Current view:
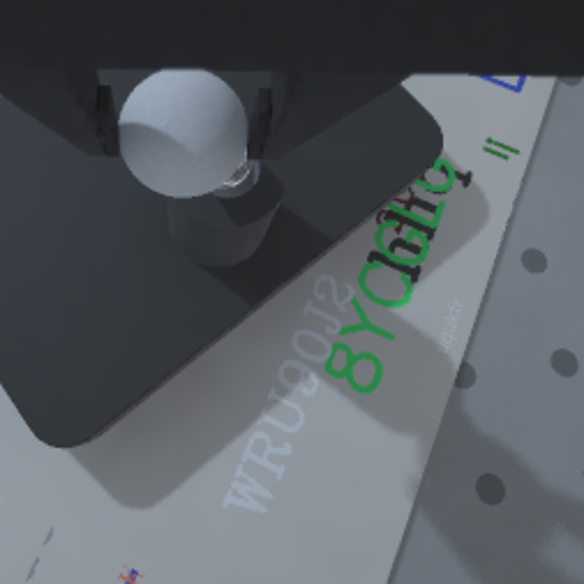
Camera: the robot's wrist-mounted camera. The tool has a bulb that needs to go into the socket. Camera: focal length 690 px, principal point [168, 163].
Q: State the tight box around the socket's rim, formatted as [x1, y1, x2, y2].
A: [195, 137, 259, 197]

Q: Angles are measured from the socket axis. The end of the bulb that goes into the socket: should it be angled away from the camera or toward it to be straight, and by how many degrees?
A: Toward the camera, 13.7°

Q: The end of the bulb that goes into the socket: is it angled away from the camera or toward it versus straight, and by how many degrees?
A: Away from the camera, 13.7°

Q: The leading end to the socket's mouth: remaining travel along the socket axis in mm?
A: 4.7 mm

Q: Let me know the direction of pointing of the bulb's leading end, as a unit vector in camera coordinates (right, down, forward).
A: [0.35, 0.17, 0.92]

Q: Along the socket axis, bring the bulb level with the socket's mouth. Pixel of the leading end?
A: [223, 167]

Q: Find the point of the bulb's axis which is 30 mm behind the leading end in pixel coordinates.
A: [173, 126]

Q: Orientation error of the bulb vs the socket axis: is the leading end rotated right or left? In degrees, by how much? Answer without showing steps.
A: right, 17.4 degrees

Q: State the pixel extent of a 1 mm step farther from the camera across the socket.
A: 4.6

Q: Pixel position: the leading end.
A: [225, 159]

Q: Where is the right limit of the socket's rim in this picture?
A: [259, 173]

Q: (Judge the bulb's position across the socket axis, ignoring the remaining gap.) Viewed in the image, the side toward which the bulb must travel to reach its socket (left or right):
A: Right

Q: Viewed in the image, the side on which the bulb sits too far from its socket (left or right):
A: Left

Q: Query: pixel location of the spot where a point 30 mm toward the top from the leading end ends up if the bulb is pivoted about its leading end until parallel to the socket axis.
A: [237, 93]

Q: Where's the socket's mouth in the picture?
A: [227, 167]
